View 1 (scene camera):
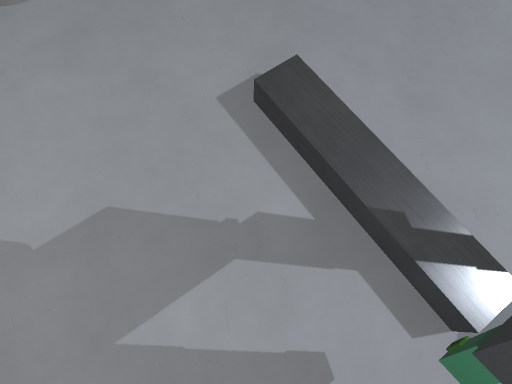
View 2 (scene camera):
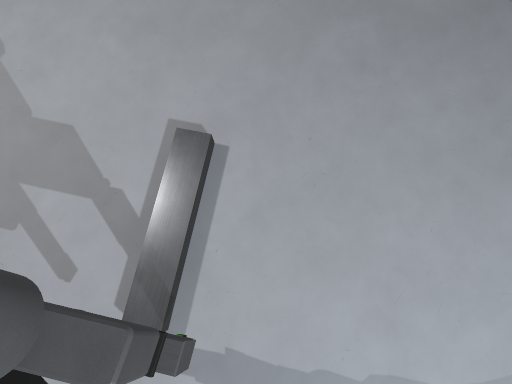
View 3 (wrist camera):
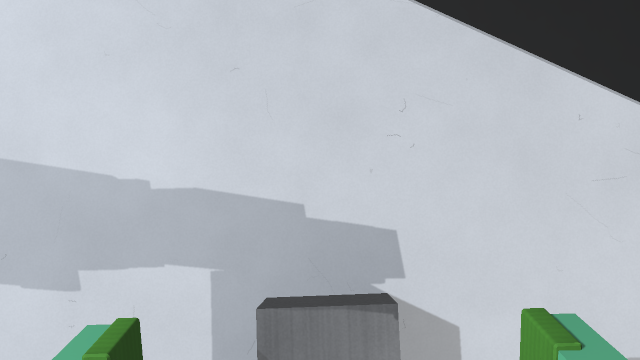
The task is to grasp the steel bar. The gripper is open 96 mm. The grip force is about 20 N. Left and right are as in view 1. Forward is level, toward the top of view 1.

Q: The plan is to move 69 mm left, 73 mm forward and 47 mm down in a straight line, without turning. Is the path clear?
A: Yes
